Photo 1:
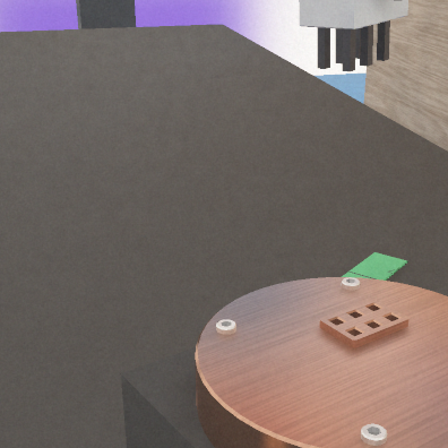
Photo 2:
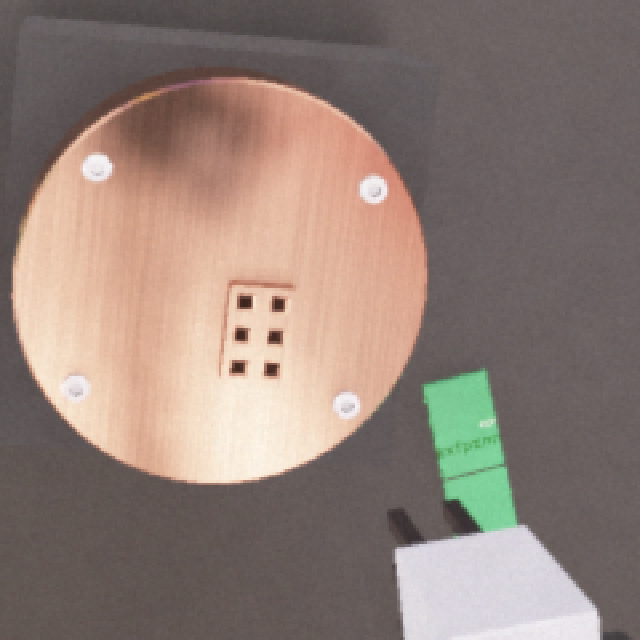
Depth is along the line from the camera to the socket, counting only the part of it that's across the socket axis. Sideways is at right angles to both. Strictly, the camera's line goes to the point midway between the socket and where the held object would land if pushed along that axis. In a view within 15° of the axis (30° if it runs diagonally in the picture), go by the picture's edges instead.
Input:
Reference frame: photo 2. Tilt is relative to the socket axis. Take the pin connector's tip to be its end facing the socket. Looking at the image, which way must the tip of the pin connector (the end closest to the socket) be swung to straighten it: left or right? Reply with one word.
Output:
right
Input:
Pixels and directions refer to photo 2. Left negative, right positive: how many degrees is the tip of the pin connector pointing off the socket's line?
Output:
-3°
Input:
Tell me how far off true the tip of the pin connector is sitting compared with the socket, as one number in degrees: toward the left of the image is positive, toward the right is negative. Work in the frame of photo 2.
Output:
3°
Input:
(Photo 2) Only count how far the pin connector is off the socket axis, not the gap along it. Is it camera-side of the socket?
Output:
Yes.
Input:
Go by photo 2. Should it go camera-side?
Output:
No.
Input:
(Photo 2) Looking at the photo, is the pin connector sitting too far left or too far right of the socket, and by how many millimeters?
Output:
Too far right, 8.3 mm
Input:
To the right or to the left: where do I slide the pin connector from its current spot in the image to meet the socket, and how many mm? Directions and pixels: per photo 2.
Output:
To the left, 8.3 mm
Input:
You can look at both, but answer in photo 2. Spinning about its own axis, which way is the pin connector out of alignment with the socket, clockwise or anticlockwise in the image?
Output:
It's out anticlockwise.
